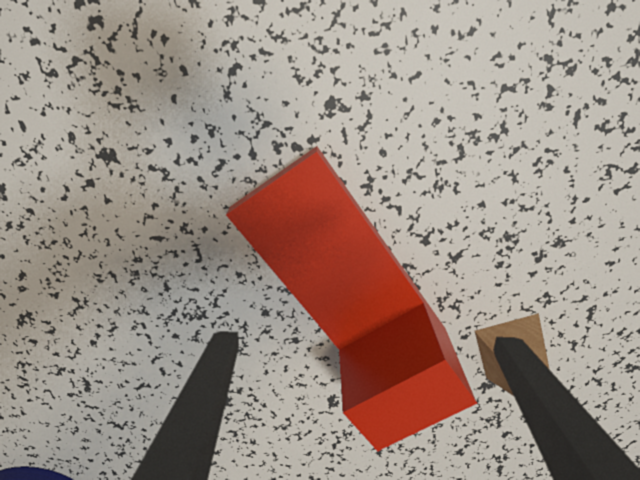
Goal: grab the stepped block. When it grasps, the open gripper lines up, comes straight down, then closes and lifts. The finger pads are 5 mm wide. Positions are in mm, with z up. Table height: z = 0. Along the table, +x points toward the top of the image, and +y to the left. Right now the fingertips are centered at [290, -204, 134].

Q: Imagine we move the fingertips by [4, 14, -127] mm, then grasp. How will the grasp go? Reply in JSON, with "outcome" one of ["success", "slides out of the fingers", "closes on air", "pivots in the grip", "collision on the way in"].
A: {"outcome": "slides out of the fingers"}
